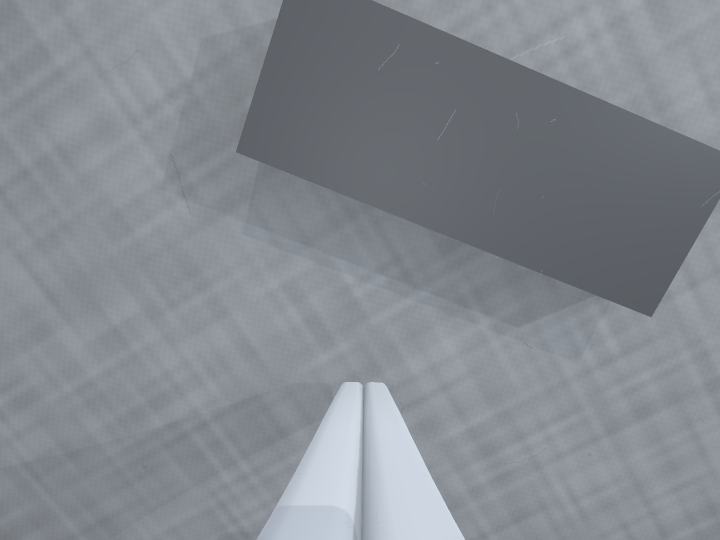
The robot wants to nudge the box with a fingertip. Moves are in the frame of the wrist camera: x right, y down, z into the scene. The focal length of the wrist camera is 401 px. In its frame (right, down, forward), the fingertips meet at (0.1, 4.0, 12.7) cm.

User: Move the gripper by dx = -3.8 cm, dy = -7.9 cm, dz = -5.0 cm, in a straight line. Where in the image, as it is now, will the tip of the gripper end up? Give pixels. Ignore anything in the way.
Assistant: (168, 67)

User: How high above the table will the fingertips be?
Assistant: 4.6 cm

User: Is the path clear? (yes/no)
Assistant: yes
